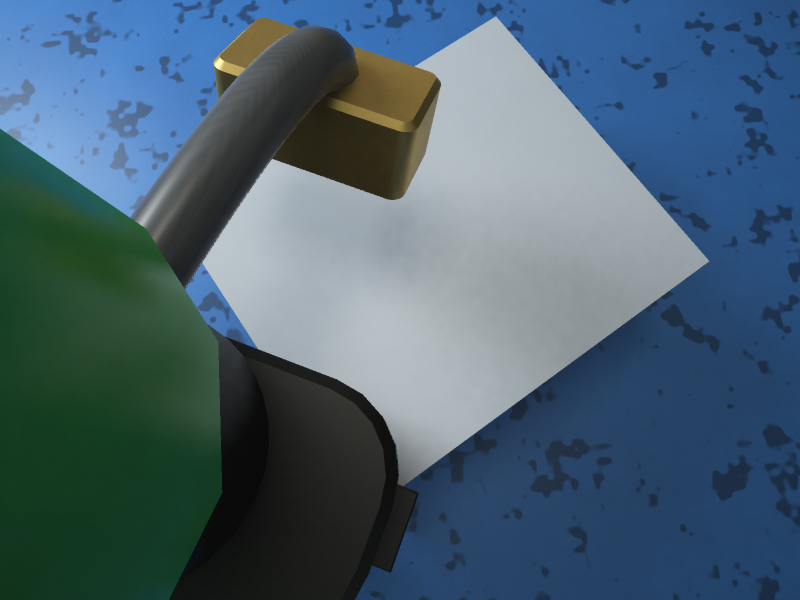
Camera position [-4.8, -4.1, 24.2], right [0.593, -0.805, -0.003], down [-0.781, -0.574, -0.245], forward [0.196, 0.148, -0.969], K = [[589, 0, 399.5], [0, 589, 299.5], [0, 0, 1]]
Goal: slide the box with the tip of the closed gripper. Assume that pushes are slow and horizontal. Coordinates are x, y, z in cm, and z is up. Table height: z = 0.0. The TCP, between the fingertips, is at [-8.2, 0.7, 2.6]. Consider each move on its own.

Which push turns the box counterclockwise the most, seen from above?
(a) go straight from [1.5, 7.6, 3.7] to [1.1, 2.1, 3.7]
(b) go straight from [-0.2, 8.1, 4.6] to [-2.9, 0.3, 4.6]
(b)
